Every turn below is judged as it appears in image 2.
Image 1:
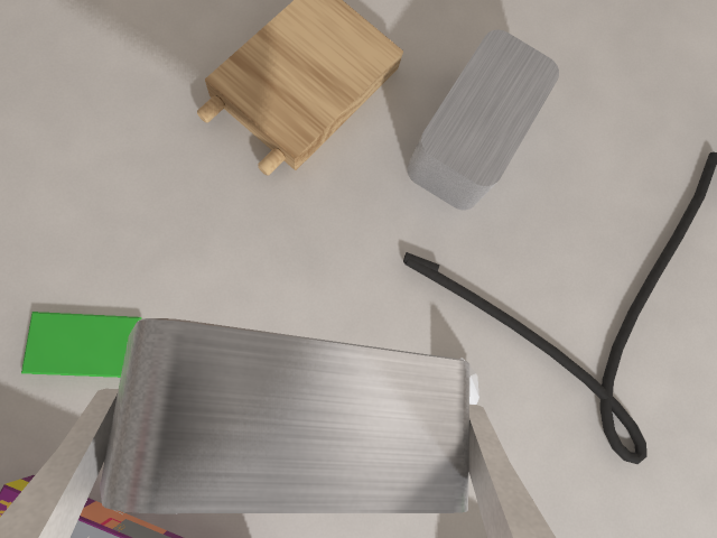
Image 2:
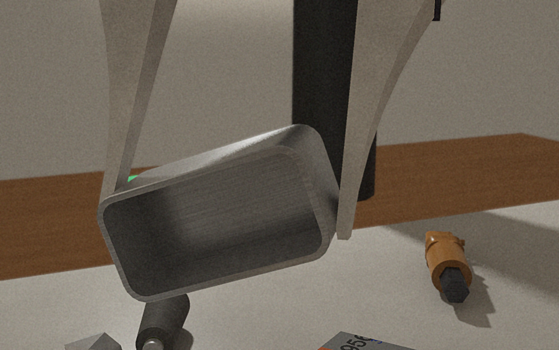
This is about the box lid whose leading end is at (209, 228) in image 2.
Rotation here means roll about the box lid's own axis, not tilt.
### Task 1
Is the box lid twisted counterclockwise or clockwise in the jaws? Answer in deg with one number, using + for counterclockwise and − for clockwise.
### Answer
+20
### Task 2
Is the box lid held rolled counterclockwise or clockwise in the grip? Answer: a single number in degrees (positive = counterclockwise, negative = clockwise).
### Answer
+20
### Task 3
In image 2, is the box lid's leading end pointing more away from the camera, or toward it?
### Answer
toward
